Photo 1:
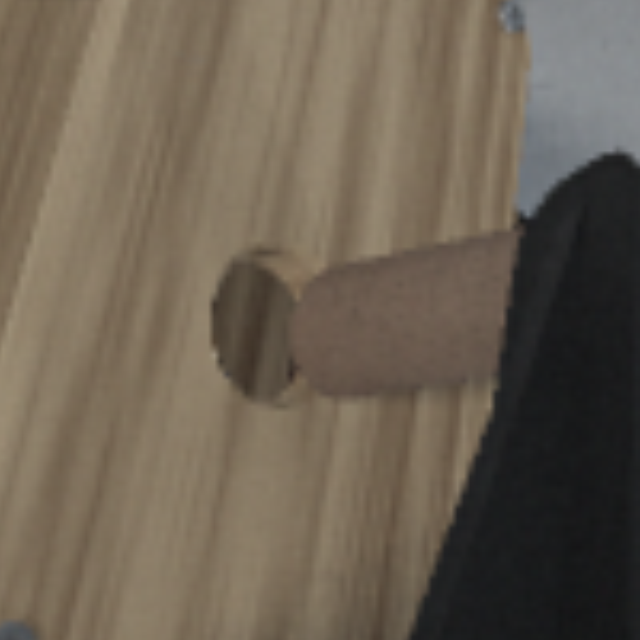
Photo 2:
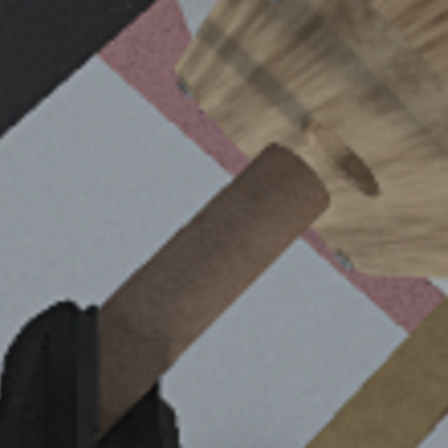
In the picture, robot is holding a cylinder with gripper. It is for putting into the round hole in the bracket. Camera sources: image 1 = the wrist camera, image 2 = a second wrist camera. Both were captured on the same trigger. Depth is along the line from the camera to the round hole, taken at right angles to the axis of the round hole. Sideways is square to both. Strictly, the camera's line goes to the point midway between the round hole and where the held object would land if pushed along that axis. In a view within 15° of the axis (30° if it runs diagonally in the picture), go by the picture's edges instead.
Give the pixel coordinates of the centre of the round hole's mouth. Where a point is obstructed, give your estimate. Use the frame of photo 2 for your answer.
(339, 157)
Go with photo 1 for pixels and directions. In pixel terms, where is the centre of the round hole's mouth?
(280, 322)
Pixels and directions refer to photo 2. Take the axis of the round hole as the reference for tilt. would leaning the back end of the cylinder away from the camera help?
yes
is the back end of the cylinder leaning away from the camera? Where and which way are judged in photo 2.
no
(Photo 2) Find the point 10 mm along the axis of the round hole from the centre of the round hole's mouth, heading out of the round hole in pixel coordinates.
(301, 195)
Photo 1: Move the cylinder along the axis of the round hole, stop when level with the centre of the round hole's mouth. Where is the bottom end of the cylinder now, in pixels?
(298, 346)
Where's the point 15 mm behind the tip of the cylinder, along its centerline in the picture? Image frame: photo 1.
(428, 316)
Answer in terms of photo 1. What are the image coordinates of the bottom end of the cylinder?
(344, 331)
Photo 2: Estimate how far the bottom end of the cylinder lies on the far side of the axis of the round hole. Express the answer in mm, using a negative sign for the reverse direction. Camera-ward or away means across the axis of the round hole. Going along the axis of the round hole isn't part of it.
-2.5
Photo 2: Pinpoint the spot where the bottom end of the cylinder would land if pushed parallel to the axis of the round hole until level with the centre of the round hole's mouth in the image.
(331, 143)
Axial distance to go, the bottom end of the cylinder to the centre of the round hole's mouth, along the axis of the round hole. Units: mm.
8.4 mm
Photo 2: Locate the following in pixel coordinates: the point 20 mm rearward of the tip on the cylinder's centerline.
(220, 252)
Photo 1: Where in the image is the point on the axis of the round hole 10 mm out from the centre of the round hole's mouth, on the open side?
(334, 303)
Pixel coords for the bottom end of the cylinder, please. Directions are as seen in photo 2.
(298, 175)
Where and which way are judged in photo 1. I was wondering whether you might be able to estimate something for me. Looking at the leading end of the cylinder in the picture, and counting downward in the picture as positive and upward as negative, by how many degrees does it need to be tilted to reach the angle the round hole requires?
+5°
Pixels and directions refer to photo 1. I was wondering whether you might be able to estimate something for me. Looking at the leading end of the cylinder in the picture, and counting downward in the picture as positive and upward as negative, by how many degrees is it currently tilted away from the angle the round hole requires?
-5°
